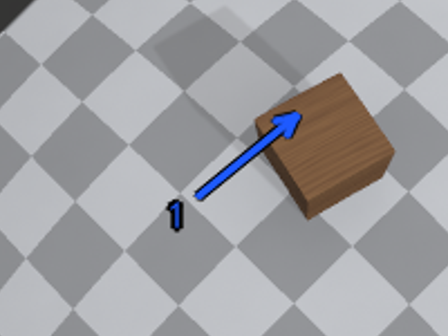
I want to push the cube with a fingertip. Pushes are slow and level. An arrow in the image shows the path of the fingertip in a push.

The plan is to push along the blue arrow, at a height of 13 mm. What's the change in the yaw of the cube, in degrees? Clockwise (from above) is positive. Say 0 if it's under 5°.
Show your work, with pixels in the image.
The push goes from (199, 195) to (295, 116).
In the image, it goes mostly right.
The center of mass is at (323, 149).
The push's line passes above the center of mass.
Pushing right, above the center of mass, turns it clockwise.
Answer: 50
